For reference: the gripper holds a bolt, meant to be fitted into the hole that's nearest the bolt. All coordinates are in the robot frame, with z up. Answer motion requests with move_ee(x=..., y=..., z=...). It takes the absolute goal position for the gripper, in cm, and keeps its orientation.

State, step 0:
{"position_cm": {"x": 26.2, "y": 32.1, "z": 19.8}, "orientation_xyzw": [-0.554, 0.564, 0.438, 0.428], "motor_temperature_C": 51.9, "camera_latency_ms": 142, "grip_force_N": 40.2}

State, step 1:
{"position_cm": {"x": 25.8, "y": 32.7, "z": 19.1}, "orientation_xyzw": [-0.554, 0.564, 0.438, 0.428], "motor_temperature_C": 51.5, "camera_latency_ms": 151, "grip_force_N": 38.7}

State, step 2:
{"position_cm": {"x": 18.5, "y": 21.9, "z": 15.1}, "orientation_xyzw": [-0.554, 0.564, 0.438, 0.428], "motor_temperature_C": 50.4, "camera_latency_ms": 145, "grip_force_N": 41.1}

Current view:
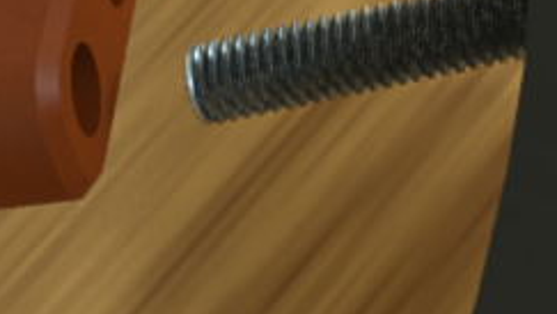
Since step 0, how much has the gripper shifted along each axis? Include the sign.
{"x": -7.7, "y": -10.2, "z": -4.7}
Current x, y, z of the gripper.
{"x": 18.5, "y": 21.9, "z": 15.1}
